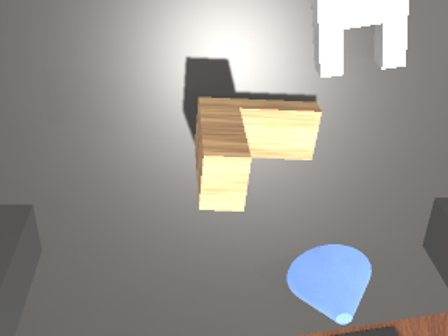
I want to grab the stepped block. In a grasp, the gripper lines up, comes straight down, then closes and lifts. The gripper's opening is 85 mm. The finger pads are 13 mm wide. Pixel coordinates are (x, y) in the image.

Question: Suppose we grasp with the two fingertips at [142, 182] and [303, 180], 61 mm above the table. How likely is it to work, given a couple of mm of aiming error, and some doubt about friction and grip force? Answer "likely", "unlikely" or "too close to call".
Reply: too close to call
